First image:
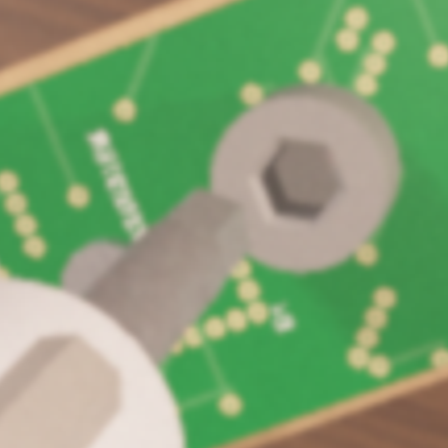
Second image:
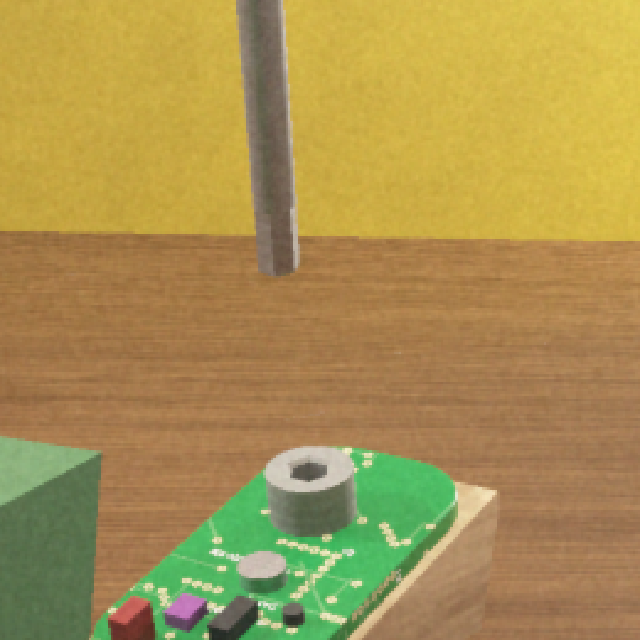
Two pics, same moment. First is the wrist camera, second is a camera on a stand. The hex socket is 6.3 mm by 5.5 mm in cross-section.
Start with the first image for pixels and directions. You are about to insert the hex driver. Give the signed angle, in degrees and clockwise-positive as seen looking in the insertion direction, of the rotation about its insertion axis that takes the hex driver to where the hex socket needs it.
-12°
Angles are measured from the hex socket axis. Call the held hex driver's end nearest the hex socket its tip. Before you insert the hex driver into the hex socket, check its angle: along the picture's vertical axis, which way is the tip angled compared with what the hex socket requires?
Up
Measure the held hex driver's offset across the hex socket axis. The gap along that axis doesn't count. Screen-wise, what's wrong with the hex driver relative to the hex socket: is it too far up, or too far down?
It's too far up on the screen.
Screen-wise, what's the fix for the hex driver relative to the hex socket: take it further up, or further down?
Take it further down on the screen.
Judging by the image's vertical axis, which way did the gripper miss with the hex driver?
Up
